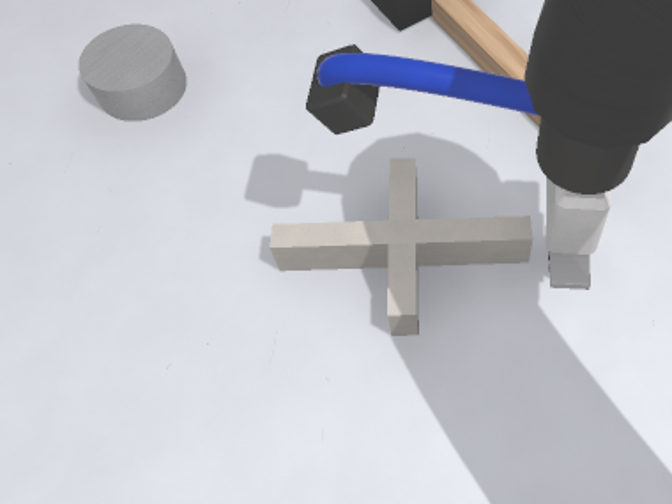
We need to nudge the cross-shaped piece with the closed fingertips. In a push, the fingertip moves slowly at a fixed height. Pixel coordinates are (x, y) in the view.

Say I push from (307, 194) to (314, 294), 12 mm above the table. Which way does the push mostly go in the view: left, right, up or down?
down

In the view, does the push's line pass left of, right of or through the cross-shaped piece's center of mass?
Left of it

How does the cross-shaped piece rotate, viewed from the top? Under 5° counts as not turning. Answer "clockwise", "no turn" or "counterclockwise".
counterclockwise
